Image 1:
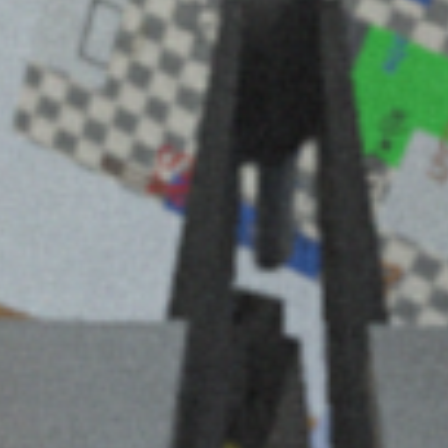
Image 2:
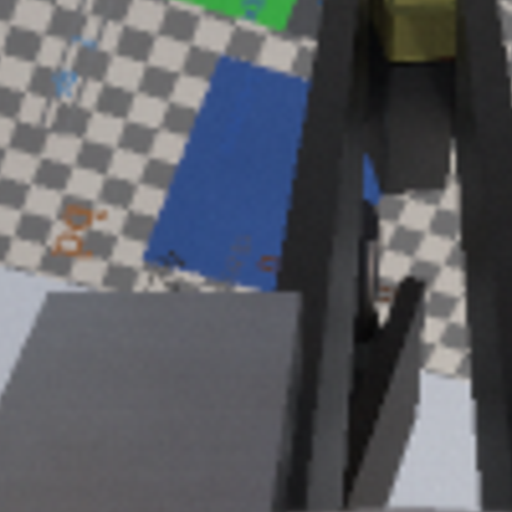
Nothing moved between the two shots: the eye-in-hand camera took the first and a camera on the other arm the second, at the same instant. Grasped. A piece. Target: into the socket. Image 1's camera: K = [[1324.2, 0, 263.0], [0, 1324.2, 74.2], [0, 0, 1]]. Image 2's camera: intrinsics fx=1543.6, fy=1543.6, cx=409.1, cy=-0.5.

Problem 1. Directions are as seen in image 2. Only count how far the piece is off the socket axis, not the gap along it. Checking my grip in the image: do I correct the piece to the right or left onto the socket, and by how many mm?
Right, 4.2 mm
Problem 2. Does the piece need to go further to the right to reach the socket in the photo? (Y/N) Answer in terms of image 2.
Y
